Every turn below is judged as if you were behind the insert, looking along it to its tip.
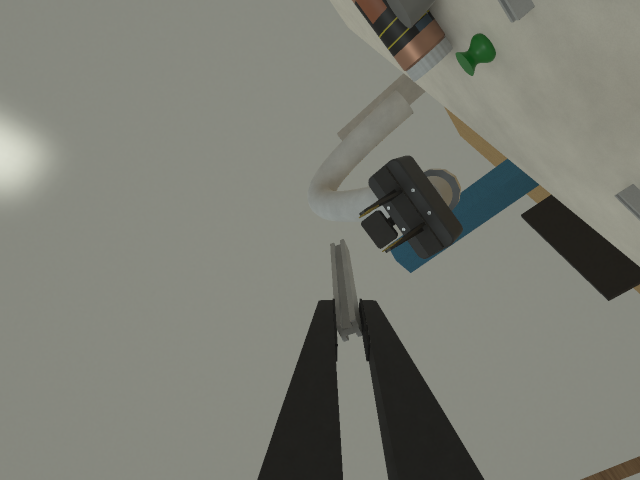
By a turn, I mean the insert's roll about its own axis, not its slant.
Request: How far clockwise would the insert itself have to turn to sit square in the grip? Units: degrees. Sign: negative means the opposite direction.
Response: 24
